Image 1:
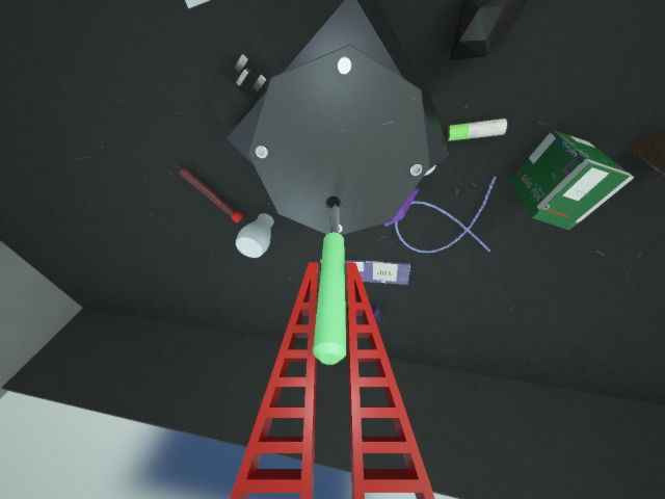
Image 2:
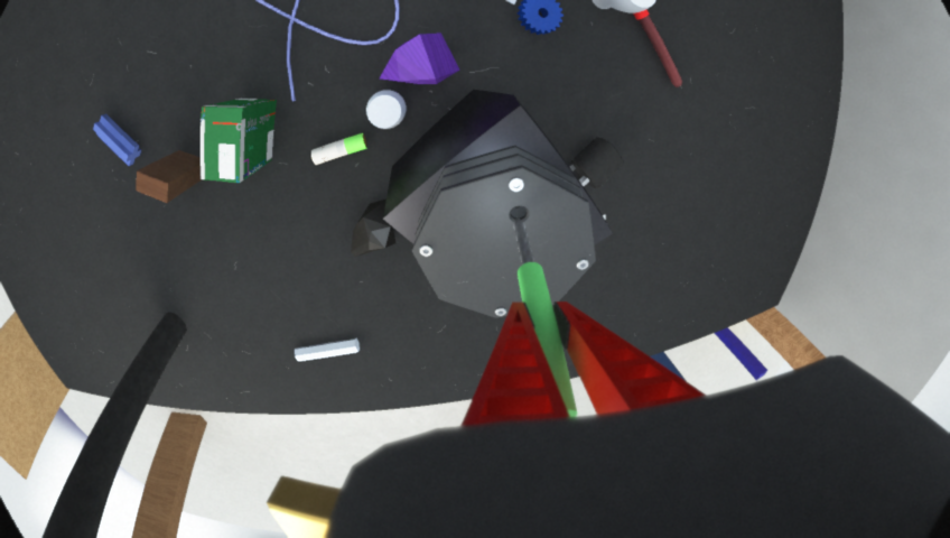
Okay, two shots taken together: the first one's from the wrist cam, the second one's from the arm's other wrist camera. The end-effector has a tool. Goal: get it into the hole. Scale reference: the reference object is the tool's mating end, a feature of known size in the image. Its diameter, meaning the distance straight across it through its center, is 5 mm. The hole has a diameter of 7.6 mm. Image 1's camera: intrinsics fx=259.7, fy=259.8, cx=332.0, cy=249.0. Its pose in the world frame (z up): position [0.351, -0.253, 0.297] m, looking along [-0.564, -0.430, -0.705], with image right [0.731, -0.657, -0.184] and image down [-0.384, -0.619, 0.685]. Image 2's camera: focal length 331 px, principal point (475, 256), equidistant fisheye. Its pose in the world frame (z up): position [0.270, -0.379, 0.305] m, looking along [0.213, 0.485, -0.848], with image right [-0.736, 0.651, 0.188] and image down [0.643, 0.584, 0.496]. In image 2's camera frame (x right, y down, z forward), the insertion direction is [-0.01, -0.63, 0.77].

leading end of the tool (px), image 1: (335, 204)
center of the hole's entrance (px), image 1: (333, 203)
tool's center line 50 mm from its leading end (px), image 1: (333, 256)
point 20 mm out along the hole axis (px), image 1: (332, 219)
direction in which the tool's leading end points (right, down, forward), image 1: [0.03, -0.58, 0.81]
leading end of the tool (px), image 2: (516, 216)
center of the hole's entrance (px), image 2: (519, 214)
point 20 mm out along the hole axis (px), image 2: (524, 240)
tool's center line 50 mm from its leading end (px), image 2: (535, 294)
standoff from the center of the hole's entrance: 2 mm
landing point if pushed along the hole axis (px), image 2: (516, 214)
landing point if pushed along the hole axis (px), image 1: (335, 203)
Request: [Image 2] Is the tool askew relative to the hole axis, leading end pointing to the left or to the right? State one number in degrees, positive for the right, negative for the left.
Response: -1
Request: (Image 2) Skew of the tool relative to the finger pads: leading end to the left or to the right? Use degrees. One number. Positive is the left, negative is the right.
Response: 1
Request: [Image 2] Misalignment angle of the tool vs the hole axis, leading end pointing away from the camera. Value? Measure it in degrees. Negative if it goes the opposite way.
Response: 0
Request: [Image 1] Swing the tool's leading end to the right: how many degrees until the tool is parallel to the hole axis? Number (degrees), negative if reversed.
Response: -1
